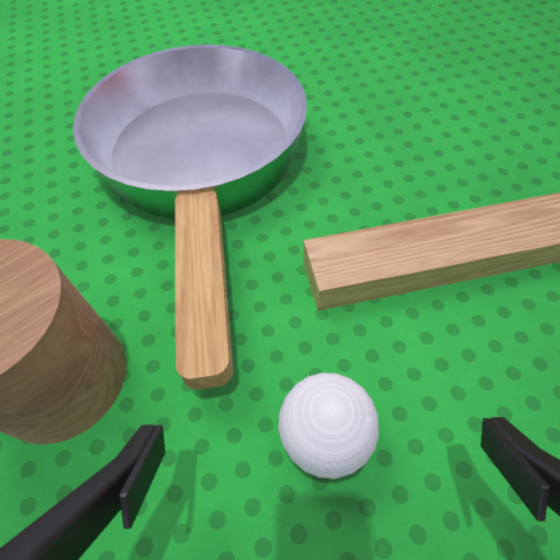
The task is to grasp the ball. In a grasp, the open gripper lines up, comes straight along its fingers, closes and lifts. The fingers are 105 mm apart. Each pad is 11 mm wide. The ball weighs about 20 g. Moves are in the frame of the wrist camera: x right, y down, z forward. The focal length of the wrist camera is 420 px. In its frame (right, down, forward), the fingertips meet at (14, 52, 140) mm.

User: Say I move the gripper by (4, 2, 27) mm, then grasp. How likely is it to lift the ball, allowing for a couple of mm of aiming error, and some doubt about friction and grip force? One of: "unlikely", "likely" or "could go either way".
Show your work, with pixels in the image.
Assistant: Open fingertips: (192, 417) and (457, 411)
Their height above the table: 24 mm
Way in: clear.
The fingers overlap it by 18 mm from their tips.
Width at the pads: 39 mm
Once gripped, the pads press on it about 10° from head-on.
Weight: about 20 g
Center of mass: (328, 423)
The pads can hold that.
Answer: likely

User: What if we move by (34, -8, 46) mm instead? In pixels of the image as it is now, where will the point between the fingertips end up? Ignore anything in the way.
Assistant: (387, 379)

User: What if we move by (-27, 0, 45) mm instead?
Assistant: (249, 397)

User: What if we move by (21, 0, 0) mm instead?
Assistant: (385, 435)
